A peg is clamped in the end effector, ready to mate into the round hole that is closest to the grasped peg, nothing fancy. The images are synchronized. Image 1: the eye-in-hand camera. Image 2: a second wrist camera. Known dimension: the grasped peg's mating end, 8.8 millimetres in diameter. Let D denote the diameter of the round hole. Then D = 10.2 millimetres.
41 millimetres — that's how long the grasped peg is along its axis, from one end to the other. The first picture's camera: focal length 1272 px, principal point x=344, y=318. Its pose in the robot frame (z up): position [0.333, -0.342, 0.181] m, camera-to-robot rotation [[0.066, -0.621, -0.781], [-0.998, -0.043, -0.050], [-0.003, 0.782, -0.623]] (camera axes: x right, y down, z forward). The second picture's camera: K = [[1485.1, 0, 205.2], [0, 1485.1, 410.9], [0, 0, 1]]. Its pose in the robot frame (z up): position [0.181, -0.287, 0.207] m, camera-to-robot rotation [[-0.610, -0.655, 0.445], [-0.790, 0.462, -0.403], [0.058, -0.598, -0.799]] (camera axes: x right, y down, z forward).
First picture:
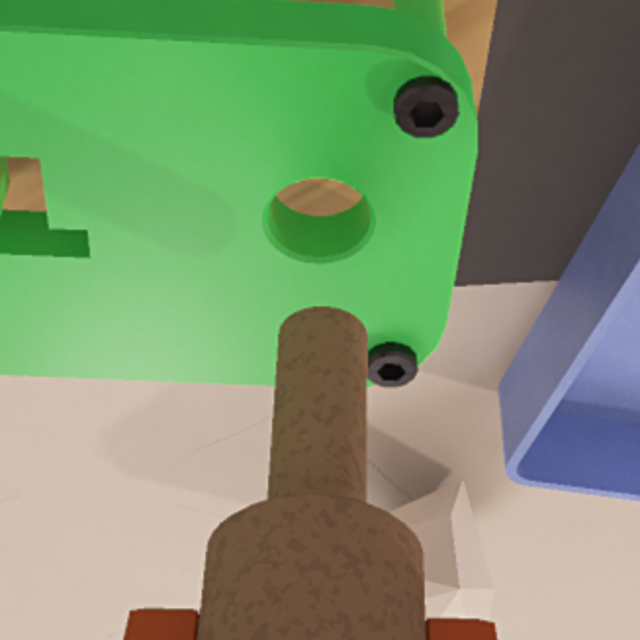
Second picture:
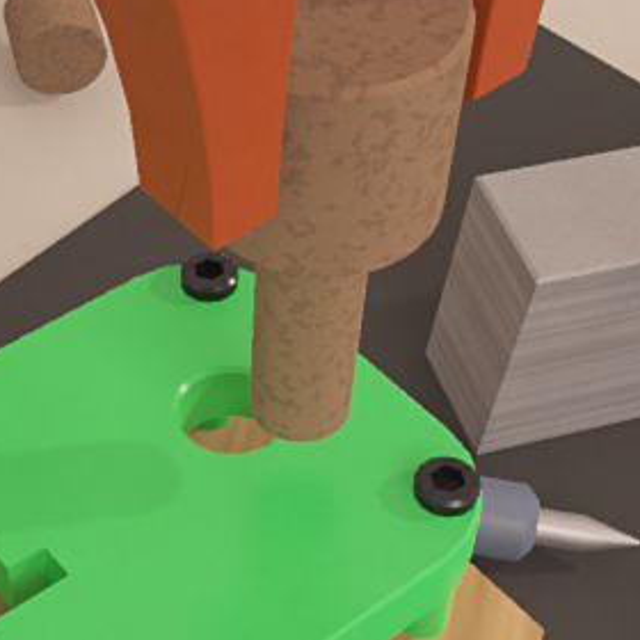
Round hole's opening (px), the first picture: x=318, y=222
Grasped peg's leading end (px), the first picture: x=323, y=336
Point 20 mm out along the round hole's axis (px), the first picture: x=316, y=374
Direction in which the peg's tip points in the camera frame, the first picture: [0.02, -0.74, 0.67]
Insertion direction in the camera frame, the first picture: [0.00, -0.71, 0.70]
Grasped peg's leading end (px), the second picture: x=299, y=402
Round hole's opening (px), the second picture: x=231, y=408
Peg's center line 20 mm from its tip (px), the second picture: x=314, y=237
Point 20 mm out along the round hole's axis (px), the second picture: x=233, y=249
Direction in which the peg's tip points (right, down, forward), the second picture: [0.00, 0.63, 0.78]
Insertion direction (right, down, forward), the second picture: [0.01, 0.66, 0.75]
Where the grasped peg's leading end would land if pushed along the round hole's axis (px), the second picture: x=296, y=457
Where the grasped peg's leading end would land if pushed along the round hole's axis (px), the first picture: x=323, y=283
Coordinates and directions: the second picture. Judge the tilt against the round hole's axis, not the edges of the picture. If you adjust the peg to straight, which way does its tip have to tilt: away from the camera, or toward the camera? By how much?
Toward the camera, 2.4 degrees
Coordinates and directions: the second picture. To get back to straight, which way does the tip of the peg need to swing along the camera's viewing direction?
Toward the camera
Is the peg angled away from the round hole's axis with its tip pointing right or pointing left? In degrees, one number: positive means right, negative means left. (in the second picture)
-0.7
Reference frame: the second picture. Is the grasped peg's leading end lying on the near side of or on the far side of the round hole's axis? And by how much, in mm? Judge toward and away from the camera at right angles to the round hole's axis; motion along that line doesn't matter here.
5.7 mm to the near side
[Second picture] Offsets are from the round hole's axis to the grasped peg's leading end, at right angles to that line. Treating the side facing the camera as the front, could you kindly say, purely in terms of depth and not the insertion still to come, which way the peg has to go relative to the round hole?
Toward the back
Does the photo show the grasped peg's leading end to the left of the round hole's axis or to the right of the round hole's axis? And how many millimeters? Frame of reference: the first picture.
0.6 mm right
